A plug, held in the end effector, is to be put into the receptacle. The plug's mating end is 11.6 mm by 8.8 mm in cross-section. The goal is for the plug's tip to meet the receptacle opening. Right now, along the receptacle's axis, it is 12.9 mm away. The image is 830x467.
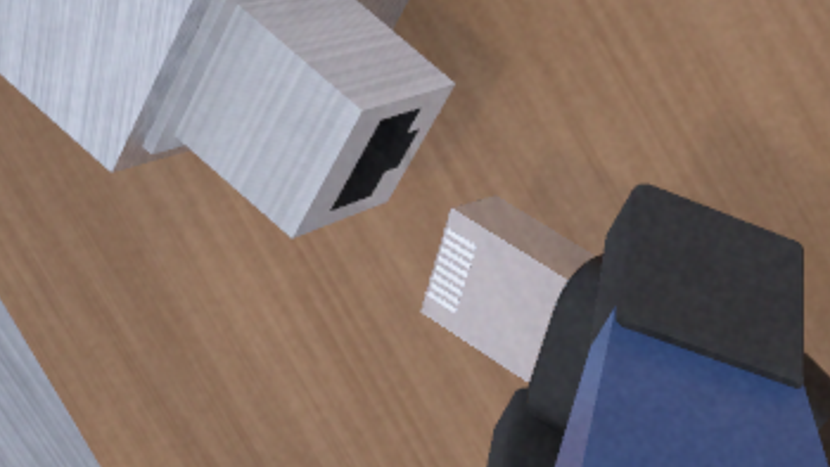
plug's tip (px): [456, 252]
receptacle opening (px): [375, 159]
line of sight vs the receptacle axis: 69 degrees
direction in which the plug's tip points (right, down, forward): [-0.82, -0.47, 0.33]
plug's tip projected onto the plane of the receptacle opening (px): [359, 168]
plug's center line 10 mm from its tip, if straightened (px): [533, 318]
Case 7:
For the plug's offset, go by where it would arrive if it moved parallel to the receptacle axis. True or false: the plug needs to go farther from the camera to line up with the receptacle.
True
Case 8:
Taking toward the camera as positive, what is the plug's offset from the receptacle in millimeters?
1 mm
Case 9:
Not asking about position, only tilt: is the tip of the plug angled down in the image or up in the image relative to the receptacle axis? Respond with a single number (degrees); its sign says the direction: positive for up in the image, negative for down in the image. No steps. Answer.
-8
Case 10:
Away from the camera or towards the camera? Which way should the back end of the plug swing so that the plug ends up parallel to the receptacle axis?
away
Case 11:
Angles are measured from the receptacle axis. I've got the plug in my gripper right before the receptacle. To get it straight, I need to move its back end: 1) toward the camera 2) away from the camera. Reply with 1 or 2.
2
